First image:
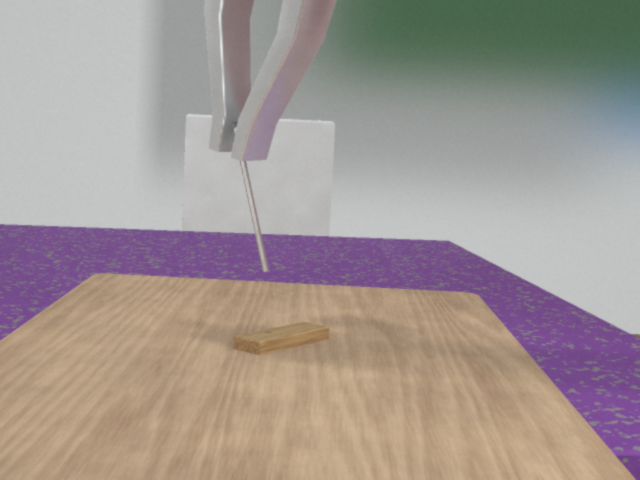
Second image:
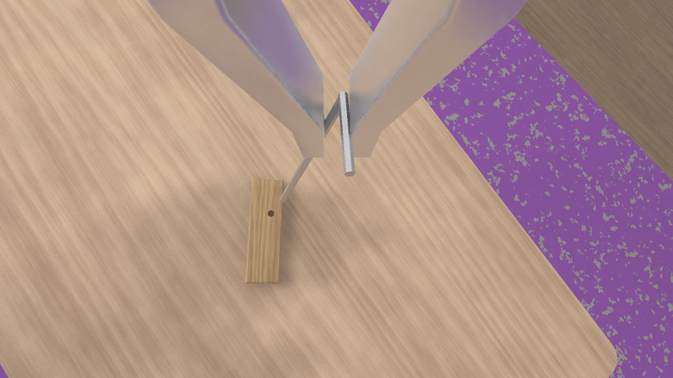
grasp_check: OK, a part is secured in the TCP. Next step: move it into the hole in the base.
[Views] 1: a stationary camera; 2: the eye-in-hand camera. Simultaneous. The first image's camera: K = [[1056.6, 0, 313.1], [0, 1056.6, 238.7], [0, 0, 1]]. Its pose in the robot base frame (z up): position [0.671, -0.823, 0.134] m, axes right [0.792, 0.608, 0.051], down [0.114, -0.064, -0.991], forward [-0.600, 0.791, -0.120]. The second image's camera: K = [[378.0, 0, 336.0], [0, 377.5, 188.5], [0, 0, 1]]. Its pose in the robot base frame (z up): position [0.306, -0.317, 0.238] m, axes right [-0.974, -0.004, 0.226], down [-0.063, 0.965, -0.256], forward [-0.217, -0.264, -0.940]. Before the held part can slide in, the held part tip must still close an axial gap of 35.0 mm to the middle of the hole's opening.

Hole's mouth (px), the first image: (268, 332)
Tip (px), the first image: (266, 271)
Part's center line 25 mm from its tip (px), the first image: (257, 229)
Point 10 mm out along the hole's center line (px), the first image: (269, 315)
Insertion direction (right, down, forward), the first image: [-0.05, 0.99, 0.12]
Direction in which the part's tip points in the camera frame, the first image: [0.19, 0.96, 0.19]
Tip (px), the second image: (282, 200)
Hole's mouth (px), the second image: (271, 213)
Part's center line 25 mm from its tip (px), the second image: (295, 178)
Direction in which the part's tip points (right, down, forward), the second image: [-0.36, 0.44, 0.82]
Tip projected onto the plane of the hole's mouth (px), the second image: (277, 213)
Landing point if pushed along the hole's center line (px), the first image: (263, 331)
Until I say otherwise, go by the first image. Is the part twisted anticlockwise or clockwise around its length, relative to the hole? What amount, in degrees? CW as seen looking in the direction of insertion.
Unclear from this view: somewhere between 26° clockwise and 15° anticlockwise. A closer look or another angle would help.
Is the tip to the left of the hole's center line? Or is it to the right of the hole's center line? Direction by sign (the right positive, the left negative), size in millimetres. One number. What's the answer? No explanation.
-2.9
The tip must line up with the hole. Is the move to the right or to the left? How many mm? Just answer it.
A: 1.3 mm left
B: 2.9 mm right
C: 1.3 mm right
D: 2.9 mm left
B
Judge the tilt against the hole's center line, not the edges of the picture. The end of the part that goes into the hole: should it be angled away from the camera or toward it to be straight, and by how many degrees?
Toward the camera, 4°
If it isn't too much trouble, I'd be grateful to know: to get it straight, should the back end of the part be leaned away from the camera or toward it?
Away
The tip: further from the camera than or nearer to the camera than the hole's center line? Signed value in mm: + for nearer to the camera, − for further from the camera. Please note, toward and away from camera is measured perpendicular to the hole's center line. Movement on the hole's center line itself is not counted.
-2.2
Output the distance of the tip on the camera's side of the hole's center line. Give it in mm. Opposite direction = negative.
-2.2
